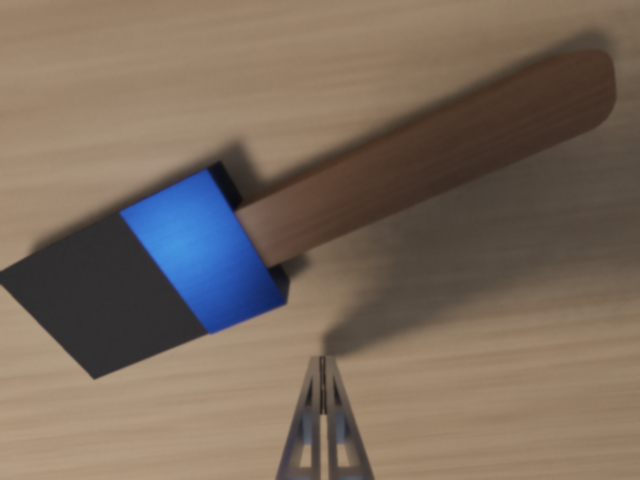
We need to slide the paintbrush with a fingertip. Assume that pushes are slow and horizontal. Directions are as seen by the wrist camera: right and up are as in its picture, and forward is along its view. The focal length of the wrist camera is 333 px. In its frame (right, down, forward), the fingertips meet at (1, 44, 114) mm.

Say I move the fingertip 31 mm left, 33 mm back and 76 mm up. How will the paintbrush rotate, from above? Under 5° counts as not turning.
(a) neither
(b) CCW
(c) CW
b

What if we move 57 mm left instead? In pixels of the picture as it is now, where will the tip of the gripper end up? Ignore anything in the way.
(156, 367)
